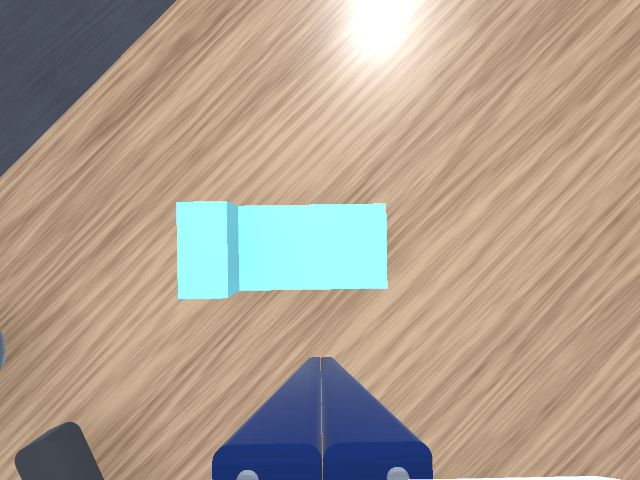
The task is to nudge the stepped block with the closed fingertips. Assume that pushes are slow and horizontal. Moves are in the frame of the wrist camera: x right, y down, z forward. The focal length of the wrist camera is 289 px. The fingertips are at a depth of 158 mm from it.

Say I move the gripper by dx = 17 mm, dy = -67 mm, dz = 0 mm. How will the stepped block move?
It slides, and turns counterclockwise by about 30° (seen from above).
